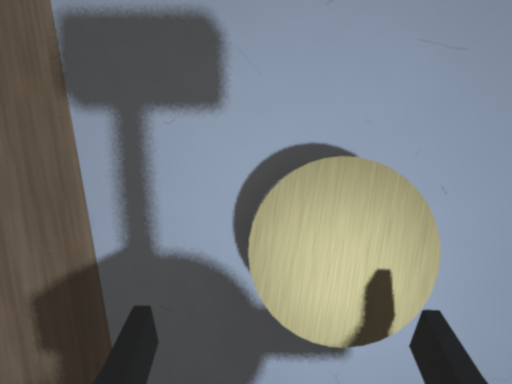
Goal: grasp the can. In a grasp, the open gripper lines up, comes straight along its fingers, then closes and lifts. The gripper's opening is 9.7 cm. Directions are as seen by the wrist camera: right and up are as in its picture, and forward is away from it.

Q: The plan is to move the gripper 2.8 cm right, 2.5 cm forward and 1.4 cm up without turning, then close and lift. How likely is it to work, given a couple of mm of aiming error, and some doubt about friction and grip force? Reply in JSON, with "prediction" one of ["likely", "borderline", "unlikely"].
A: {"prediction": "borderline"}
